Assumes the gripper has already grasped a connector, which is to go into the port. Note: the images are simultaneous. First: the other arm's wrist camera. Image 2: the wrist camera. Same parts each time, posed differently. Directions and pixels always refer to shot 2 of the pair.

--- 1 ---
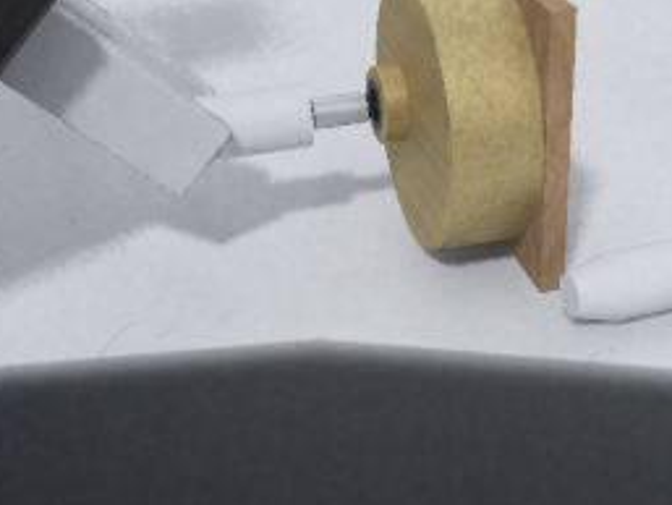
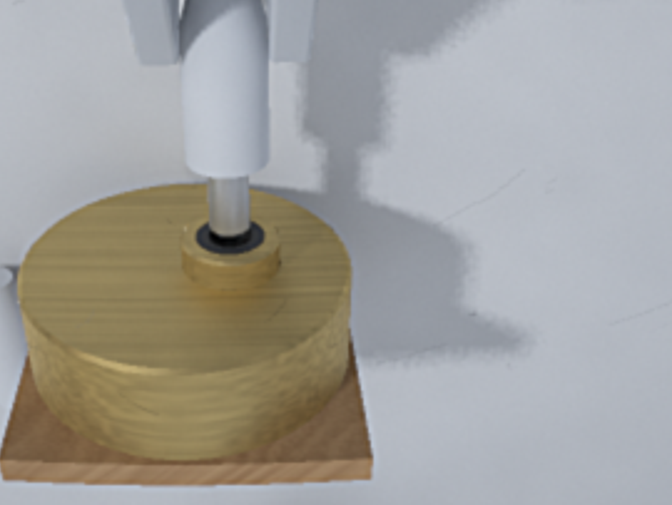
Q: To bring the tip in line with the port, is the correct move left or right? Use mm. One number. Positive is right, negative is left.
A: 0
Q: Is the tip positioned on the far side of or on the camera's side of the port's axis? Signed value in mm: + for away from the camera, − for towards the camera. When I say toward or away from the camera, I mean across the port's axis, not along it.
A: 0
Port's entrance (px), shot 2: (230, 235)
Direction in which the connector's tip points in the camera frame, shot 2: [0.01, 0.94, 0.34]

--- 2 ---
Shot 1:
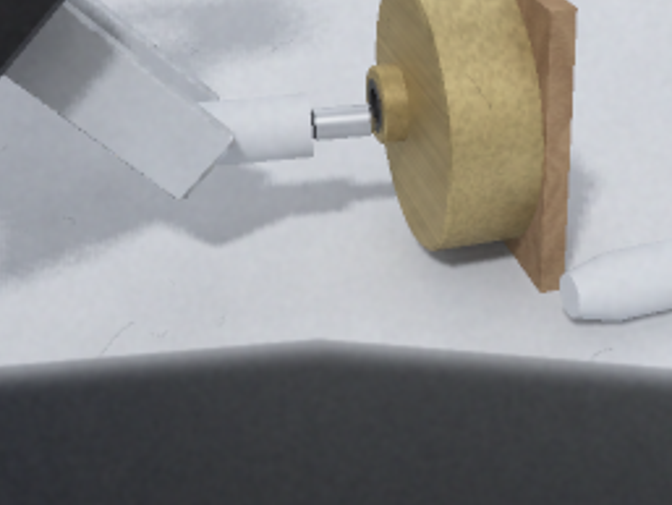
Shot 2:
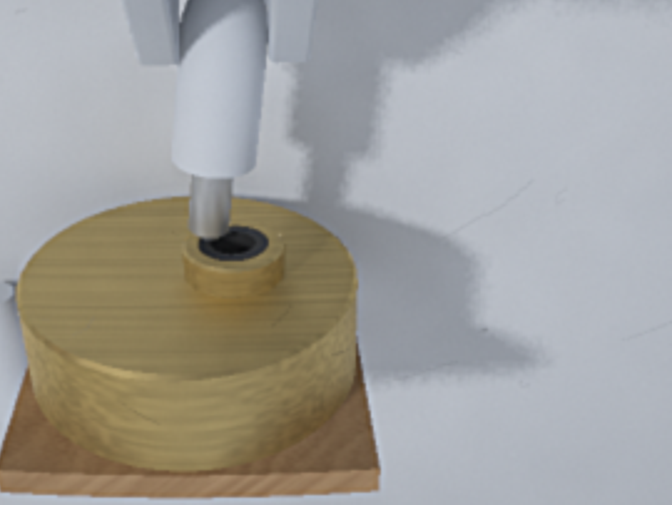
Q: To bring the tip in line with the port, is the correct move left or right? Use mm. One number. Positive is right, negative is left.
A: 3
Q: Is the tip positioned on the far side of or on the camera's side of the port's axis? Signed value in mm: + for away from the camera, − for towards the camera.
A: 1
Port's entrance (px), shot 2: (233, 243)
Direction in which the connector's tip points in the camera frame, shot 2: [-0.09, 0.95, 0.30]

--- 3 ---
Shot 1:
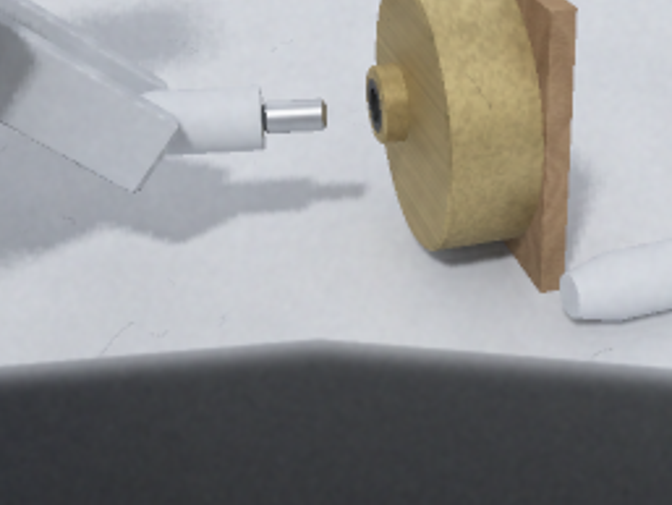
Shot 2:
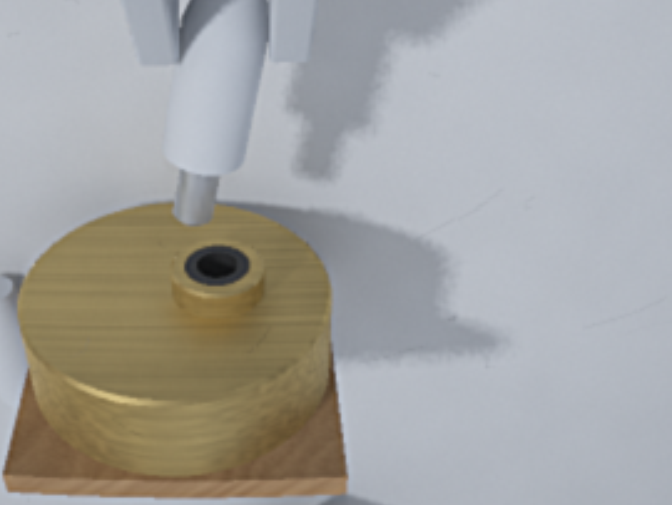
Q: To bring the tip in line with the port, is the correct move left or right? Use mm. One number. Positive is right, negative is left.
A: 3
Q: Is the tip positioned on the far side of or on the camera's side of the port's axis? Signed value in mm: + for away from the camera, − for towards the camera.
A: -1
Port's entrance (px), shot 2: (217, 265)
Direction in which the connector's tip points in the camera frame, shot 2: [-0.17, 0.90, 0.41]
